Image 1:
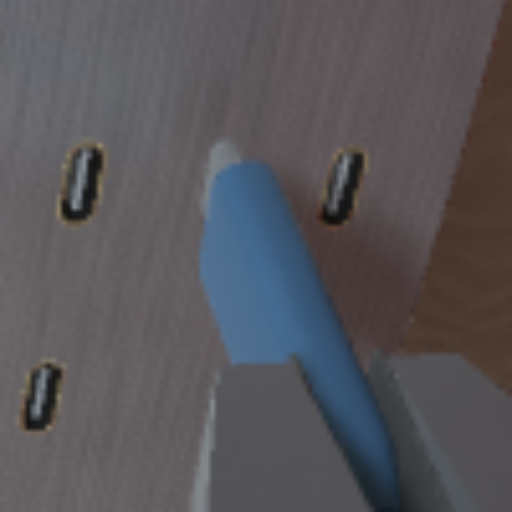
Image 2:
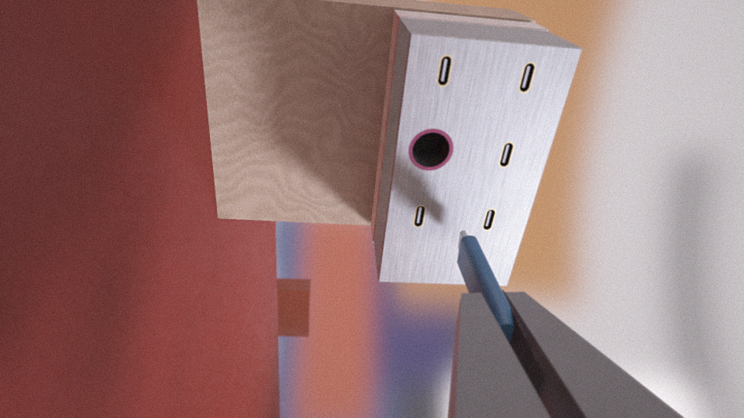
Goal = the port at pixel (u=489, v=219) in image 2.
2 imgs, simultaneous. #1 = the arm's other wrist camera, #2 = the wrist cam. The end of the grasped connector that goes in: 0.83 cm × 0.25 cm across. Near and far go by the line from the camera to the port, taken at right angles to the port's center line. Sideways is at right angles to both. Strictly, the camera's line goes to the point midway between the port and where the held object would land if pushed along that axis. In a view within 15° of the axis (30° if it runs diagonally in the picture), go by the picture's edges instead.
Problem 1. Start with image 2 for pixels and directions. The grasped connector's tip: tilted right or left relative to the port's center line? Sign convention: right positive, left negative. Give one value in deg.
-1
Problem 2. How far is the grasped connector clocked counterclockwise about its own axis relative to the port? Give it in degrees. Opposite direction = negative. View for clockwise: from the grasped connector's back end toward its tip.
3
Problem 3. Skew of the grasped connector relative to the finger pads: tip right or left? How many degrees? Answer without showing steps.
0°
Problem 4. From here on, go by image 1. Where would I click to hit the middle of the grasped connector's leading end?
(218, 176)
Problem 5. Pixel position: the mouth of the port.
(82, 184)
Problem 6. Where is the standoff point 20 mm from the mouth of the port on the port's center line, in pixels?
(126, 315)
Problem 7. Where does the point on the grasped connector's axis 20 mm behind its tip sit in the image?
(273, 313)
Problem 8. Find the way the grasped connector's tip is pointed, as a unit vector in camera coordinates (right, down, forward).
[-0.08, -0.51, 0.85]
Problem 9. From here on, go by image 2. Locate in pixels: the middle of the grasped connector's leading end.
(461, 239)
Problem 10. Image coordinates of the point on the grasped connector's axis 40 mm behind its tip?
(495, 315)
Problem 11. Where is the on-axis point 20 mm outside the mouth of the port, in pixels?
(505, 251)
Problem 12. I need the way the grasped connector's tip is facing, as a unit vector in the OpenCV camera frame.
[-0.08, -0.51, 0.85]
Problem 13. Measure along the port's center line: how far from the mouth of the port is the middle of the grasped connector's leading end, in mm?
6 mm
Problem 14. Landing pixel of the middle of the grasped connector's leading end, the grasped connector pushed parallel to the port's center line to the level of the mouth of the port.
(458, 230)
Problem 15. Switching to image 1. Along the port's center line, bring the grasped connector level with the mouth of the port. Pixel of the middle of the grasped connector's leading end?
(202, 140)
